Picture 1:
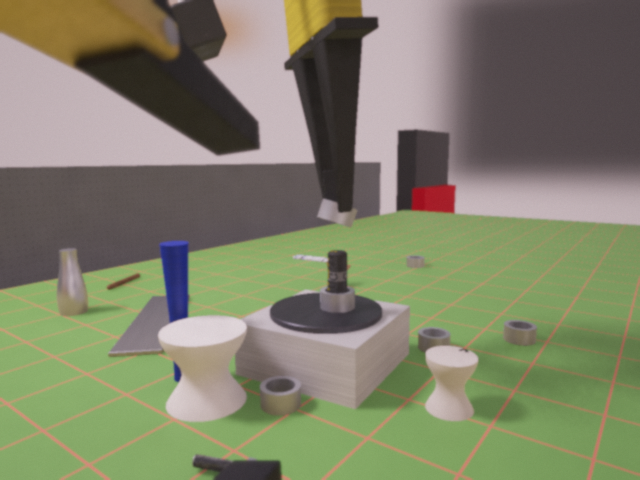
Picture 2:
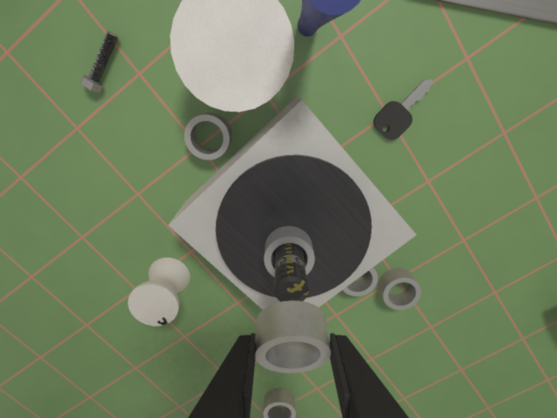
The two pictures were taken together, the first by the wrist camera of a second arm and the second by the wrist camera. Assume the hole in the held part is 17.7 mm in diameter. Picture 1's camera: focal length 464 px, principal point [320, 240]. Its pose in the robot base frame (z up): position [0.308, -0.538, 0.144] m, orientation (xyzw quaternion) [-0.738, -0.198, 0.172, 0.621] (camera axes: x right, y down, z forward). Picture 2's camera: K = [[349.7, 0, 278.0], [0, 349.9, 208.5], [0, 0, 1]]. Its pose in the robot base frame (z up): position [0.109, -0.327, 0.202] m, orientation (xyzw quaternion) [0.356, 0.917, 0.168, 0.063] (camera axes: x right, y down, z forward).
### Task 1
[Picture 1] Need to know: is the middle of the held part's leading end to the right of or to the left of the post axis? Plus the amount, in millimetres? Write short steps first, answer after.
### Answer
Leading end at [334, 222], post at [337, 251]
Gap along the axis ≈ 20.3 mm
Pushed straight on, it lands at [334, 251]
Its miss has a component of 2.9 px to the left
Scale that way ≈ 1.46 px/mm
Offset = 2.9 / 1.46 = 2.0 mm
So: 2.0 mm left
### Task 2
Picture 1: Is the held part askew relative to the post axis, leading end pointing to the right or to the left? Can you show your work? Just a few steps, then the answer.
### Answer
Leading end at [334, 222]
10 mm back along its center line: [339, 208]
If it were straight, that would be at [334, 207]
The difference has a component of 4.7 px to the right
At about 1.48 px/mm, that's 4.7 / 1.48 = 3.2 mm
Its back end leans asin(3.2 / 10) = 19° that way, so its leading end points to the left
So: Left
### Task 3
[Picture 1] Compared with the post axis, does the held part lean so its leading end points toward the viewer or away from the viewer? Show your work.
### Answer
If it were straight, the held part would be seen about 82° from end-on
It's seen about 90° from end-on
Its back end leans 90 - 82 = 8° away from the viewer, so its leading end points toward the viewer
So: Toward
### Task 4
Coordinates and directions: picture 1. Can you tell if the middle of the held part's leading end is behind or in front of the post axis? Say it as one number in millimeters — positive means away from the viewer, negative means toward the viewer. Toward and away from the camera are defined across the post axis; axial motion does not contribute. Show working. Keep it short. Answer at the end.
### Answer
Picture 1: leading end at [334, 222], post at [337, 251]
Picture 2: leading end at [291, 320], post at [291, 292]
Let g be the gap along the axis, d the offset away from picture 1's camera, and s the offset to the right in picture 1
s ≈ -2.0 mm
In picture 1 it looks 19.5 mm out along the axis: 0.98 g + 0.19 d = 19.5
In picture 2 it looks -0.9 mm across the axis (right is positive): 0.92 d - 0.39 s = -0.9
Solving: g = 20.3 mm, d = -1.8 mm
So: -1.8
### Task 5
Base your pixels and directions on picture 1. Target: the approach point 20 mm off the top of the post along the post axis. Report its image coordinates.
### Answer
[337, 222]
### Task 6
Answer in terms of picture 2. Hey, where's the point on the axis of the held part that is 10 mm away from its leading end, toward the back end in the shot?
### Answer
[292, 347]
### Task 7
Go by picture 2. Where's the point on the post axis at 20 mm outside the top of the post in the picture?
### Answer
[293, 325]
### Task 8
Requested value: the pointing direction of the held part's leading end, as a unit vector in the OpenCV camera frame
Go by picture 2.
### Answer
[-0.02, -0.65, 0.76]
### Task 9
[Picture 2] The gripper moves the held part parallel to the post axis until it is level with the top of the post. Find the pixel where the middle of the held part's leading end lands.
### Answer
[289, 287]
